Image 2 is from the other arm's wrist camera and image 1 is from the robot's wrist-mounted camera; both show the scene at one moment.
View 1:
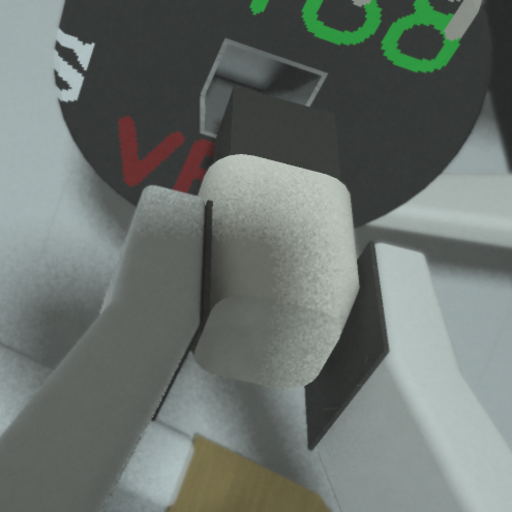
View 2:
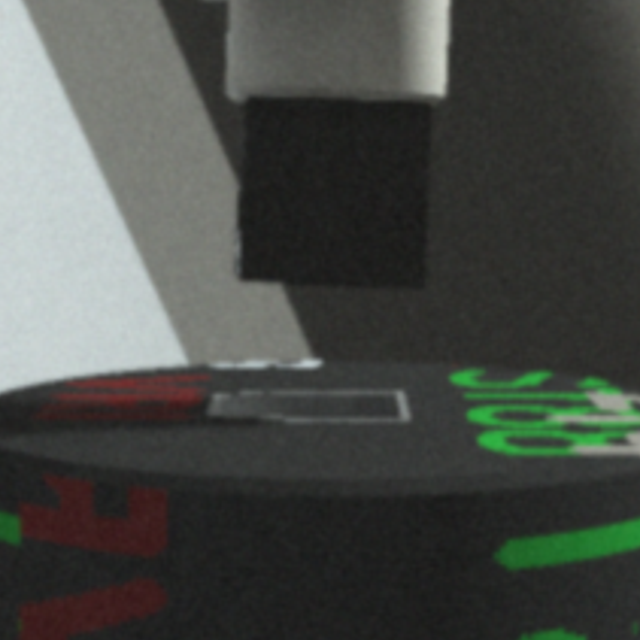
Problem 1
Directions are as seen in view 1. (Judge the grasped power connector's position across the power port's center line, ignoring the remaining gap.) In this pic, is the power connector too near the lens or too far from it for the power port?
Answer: Too near
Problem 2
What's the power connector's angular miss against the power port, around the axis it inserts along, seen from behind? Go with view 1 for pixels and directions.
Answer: 5.0 degrees counterclockwise
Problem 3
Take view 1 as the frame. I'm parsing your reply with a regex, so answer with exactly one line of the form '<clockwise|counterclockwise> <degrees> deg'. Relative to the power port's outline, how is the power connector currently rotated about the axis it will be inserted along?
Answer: counterclockwise 5.0 deg
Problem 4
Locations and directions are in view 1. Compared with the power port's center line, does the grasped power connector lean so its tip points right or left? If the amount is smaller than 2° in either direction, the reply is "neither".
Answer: neither
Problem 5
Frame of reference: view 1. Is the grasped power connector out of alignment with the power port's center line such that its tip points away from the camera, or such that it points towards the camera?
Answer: Away
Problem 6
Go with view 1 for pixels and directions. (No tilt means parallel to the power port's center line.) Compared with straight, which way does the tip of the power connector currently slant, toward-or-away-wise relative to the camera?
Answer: Away from the camera
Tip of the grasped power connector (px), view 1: (267, 143)
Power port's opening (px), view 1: (254, 101)
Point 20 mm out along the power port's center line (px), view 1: (256, 195)
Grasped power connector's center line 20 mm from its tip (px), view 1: (266, 243)
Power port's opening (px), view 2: (308, 405)
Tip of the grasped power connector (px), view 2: (325, 282)
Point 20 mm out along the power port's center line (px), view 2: (309, 167)
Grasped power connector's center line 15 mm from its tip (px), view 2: (332, 101)
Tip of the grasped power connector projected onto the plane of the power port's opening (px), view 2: (324, 407)
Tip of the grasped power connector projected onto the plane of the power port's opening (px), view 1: (265, 96)
